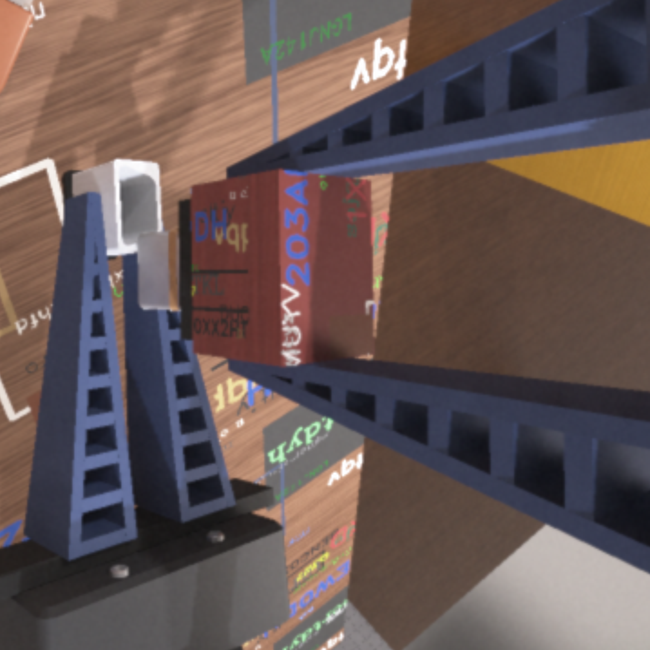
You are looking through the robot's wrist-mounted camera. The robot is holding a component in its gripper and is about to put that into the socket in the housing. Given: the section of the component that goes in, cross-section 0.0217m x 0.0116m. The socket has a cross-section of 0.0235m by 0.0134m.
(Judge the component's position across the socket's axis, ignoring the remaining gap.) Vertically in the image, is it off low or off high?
Low
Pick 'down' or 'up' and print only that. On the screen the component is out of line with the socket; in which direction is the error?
down
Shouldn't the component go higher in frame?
Yes
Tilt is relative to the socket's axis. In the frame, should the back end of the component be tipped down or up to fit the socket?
up
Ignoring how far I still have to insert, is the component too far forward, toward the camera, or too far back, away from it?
It's too far back.
